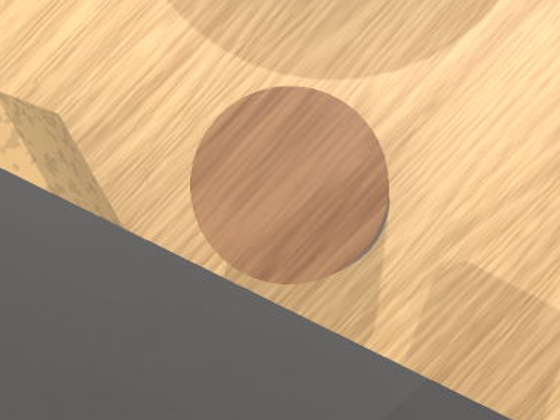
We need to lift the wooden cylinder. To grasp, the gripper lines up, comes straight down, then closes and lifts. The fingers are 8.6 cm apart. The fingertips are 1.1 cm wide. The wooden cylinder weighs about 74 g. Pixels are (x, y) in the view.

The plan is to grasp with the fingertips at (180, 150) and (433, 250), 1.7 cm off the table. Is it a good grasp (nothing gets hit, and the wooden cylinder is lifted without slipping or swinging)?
Yes.
